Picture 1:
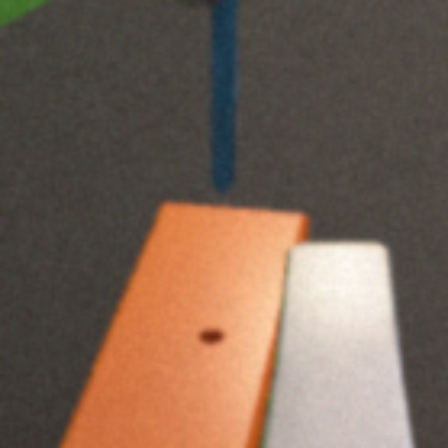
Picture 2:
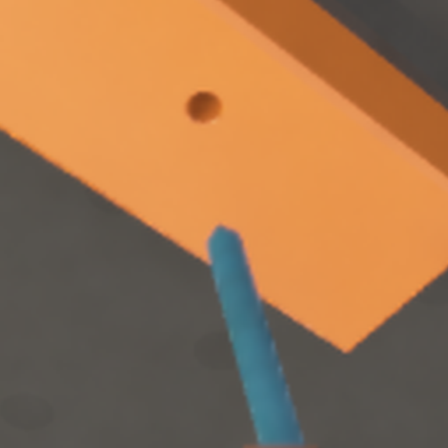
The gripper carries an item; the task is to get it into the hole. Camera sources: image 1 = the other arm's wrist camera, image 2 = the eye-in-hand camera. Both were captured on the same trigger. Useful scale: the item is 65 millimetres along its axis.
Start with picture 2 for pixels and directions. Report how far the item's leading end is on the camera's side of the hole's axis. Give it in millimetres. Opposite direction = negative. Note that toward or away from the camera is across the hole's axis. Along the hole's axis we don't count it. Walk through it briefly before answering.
Picture 2: tip at [219, 228], hole at [204, 108]
Picture 1: tip at [222, 192], hole at [211, 336]
Let g be the gap along the axis, d the offset away from picture 2's camera, and s the offset to the right in picture 2
s ≈ 0.6 mm
In picture 2 it looks 14.7 mm out along the axis: 0.52 g + 0.86 d = 14.7
In picture 1 it looks 27.1 mm out along the axis: 0.8 g - 0.33 d - 0.49 s = 27.1
Solving: g = 33.1 mm, d = -2.9 mm
Final answer: 2.9
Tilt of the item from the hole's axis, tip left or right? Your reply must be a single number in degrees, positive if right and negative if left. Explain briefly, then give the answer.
Tip at [219, 228]
30 mm back along its center line: [270, 404]
If it were straight, that would be at [236, 395]
The difference has a component of 33.8 px right
At about 9.33 px/mm, that's 33.8 / 9.33 = 3.6 mm
Its back end leans asin(3.6 / 30) = 7° that way, so its tip points left
Final answer: -7
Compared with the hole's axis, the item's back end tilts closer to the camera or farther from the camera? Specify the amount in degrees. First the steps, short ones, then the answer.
If it were straight, the item would be seen about 36° from end-on
It's seen about 41° from end-on
Its back end leans 41 - 36 = 5° farther from the camera, so its tip points closer to the camera
Final answer: 5° farther
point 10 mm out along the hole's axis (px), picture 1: [210, 295]
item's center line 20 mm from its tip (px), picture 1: [223, 104]
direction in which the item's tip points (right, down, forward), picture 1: [-0.04, 0.69, 0.72]
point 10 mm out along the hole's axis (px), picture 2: [207, 146]
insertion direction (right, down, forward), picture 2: [-0.07, -0.67, 0.74]
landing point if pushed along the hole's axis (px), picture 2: [206, 91]
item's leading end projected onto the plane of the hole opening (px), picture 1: [224, 332]
